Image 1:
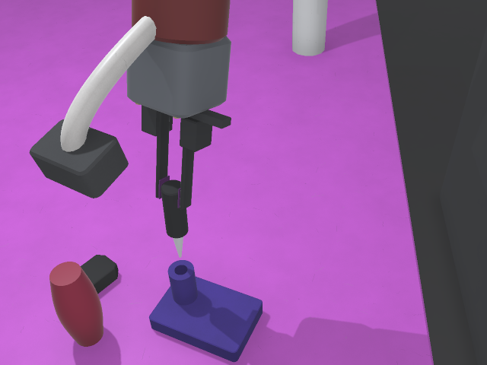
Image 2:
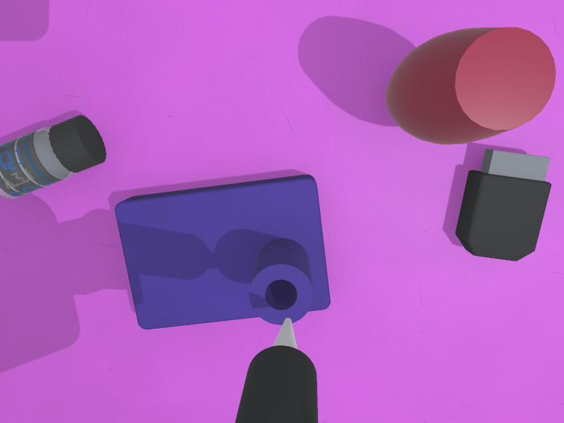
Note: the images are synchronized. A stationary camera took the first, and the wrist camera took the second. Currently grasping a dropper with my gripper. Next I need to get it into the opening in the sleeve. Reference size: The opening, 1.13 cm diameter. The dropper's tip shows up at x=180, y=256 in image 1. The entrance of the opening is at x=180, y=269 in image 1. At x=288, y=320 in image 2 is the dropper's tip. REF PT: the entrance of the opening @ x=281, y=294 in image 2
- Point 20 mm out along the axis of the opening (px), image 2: x=279, y=319
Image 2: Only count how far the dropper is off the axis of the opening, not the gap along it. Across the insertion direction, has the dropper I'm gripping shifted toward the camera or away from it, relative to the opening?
It has shifted away from the camera.
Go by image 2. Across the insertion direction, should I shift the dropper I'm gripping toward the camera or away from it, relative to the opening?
I should shift it toward the camera.
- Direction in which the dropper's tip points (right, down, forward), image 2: [0.06, -0.21, 0.98]
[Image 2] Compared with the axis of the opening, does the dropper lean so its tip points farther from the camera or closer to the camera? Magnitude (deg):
Closer, 1°
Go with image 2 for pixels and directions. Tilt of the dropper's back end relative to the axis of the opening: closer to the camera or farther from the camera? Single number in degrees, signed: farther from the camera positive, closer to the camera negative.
1
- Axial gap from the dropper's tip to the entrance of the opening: 11 mm
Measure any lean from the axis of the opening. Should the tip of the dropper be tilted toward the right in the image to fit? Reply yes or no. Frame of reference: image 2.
no
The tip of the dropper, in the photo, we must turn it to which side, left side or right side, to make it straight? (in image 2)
left
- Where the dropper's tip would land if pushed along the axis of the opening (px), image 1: x=181, y=265
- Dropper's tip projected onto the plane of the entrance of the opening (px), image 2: x=288, y=306
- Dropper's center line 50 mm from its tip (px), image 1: x=175, y=215
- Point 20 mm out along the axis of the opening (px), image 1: x=178, y=254
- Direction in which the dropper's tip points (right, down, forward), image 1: [-0.01, 0.75, 0.66]
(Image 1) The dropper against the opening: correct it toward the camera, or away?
toward the camera
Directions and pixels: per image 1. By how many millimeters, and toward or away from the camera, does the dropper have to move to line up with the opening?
5 mm toward the camera.
